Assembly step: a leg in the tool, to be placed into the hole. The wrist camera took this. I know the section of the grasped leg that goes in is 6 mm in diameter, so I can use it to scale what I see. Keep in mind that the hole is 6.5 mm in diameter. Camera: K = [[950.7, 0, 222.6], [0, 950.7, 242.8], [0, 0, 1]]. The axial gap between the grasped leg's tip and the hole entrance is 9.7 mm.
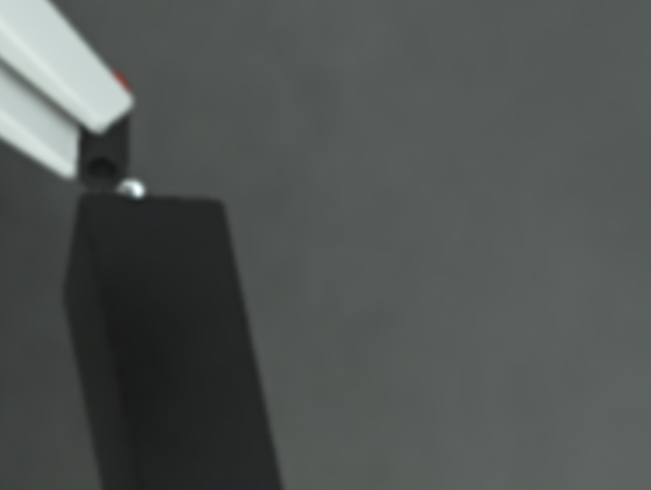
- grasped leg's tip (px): (129,191)
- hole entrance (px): (101,170)
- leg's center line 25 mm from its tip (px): (145,270)
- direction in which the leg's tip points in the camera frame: [-0.20, -0.65, 0.73]
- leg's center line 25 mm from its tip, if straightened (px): (128,272)
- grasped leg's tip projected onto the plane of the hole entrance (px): (129,164)
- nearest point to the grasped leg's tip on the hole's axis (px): (100,198)
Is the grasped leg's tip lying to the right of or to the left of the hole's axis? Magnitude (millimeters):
6.1 mm right
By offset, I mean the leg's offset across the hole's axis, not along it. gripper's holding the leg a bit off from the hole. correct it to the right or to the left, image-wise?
to the left
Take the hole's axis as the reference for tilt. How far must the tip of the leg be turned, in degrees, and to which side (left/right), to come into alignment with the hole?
7.6 degrees, right
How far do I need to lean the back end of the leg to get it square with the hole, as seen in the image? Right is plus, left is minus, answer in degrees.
-7.6°
